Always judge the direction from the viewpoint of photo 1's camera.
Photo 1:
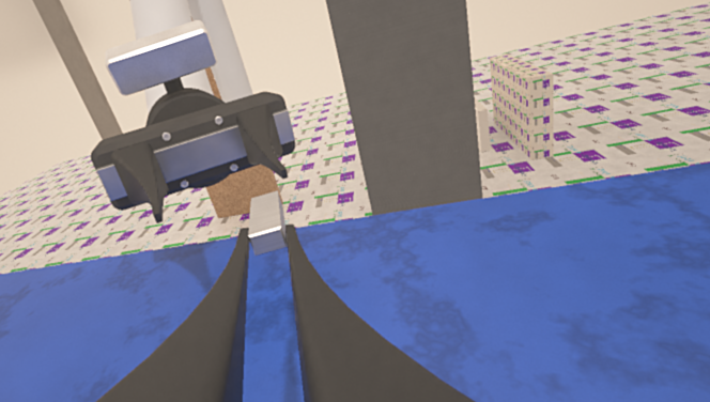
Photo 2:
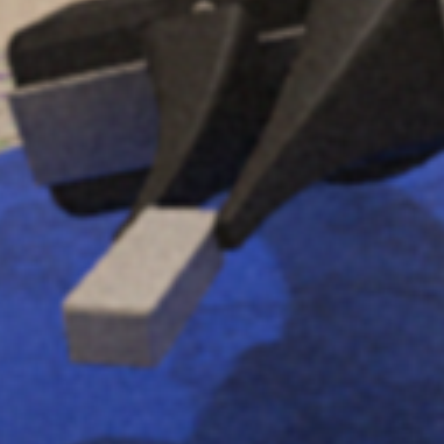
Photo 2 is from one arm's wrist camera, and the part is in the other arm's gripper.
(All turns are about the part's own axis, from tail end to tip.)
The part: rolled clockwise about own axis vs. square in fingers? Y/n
no
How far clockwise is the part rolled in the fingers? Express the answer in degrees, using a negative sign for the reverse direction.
-13
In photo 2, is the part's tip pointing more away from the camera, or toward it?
toward
